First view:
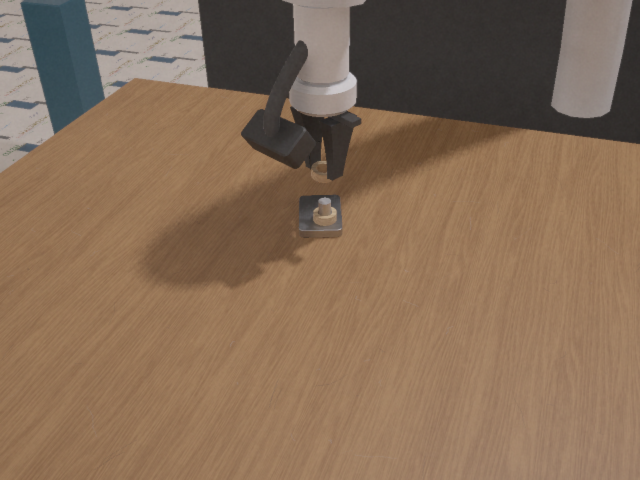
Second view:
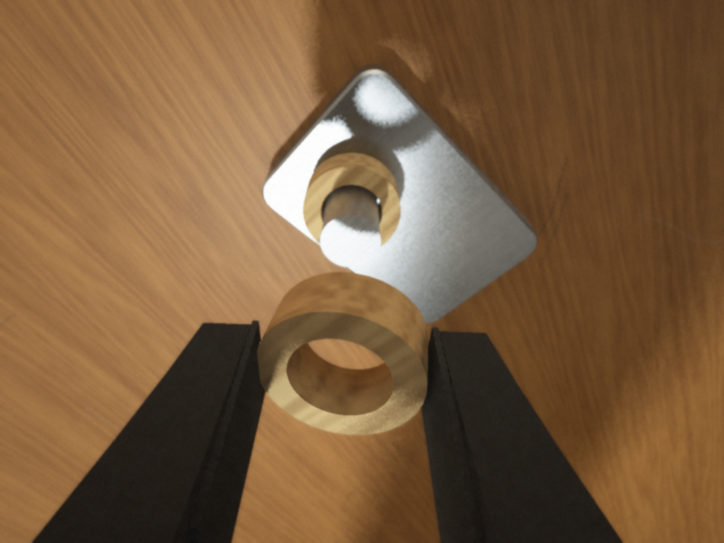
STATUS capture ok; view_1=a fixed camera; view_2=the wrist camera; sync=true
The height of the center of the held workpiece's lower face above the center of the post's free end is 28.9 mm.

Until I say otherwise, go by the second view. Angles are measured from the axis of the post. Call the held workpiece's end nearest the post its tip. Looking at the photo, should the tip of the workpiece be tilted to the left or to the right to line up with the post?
To the left.

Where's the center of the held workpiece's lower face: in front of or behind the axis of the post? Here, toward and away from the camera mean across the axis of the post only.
In front

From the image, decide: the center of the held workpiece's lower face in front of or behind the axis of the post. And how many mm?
1.3 mm in front

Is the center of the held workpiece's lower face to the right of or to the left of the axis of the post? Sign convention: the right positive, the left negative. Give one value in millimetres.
+0.4

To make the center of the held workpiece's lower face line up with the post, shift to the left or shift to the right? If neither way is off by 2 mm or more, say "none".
none
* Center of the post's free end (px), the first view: (324, 201)
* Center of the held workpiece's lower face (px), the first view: (323, 175)
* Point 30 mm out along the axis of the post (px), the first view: (324, 174)
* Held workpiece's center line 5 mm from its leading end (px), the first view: (323, 171)
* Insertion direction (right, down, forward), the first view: [0.02, 0.81, 0.58]
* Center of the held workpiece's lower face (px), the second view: (350, 334)
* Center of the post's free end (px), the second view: (350, 242)
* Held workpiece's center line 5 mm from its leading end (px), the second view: (344, 359)
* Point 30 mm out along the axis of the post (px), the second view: (347, 346)
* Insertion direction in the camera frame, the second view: [0.01, -0.56, 0.83]
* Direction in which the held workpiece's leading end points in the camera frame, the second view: [0.16, -0.54, 0.83]
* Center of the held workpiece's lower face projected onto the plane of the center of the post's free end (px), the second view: (352, 236)
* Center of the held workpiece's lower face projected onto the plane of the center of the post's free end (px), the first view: (323, 201)
